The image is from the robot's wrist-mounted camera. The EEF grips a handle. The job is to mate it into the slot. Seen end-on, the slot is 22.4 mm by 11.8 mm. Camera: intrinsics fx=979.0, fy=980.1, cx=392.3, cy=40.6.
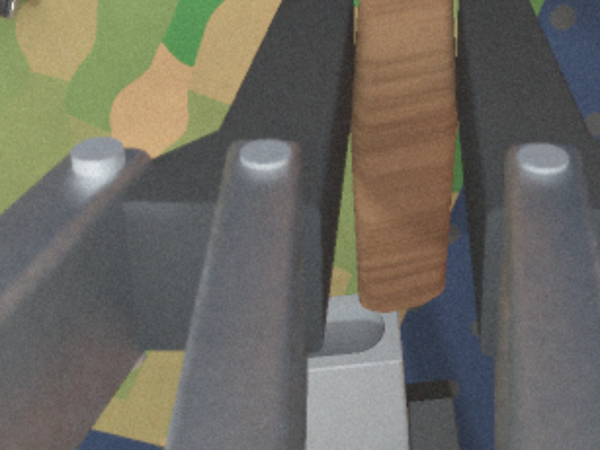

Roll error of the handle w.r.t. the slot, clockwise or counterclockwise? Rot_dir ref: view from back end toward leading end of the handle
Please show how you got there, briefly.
Across its leading end, its midline runs from x=376, y=307 to x=426, y=295
Matched to the slot, that would run from x=375, y=303 to x=427, y=299
So it's rolled about 10° counterclockwise
Final answer: counterclockwise
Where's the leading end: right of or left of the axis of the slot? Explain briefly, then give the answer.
Leading end at x=401, y=301, slot at x=327, y=330
Gap along the axis ≈ 11.2 mm
Pushed straight in, it lands at x=404, y=339
Its miss has a component of 75.5 px right
Scale that way ≈ 5.15 px/mm
Offset = 75.5 / 5.15 = 14.7 mm
Final answer: right
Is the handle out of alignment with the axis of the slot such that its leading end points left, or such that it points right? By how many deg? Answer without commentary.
left, 2 deg
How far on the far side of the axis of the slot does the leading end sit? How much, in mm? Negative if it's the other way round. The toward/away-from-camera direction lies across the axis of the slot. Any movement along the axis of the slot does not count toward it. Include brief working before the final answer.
Leading end at x=401, y=301, slot at x=327, y=330
Gap along the axis ≈ 11.2 mm
Pushed straight in, it lands at x=404, y=339
Its miss has a component of 18.8 px towards the camera
Scale that way ≈ 4.21 px/mm
Offset = 18.8 / 4.21 = 4.5 mm
Final answer: -4.5
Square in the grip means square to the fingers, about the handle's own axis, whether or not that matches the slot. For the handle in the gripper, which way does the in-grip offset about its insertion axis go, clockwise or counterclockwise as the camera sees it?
counterclockwise
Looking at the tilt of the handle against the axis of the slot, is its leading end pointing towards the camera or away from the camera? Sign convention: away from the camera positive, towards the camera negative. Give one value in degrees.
+11
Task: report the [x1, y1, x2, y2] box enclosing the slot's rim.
[271, 304, 384, 359]
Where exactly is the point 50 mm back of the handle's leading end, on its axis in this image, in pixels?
x=403, y=132
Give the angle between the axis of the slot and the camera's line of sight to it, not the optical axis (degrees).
39 deg
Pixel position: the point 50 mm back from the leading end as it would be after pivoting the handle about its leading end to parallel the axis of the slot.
x=384, y=90
